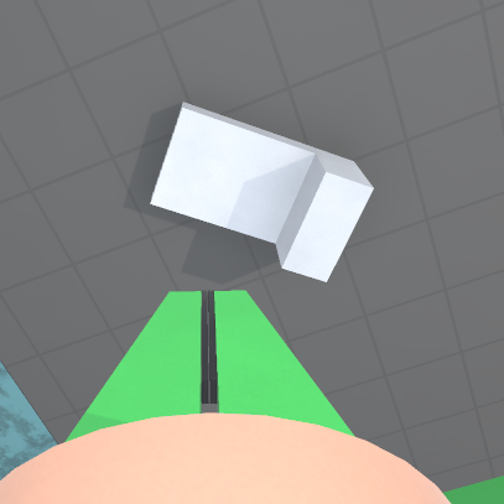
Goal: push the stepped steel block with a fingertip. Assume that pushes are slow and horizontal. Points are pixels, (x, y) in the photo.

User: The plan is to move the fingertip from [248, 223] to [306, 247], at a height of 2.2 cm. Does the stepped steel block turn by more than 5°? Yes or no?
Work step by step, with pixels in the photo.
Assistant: In the photo, it goes mostly right.
The center of mass is at [277, 195]. Projected to the push's height, it's at [279, 201].
The push's line passes below the center of mass.
Pushing right, below the center of mass, turns it counterclockwise.
Answer: Yes
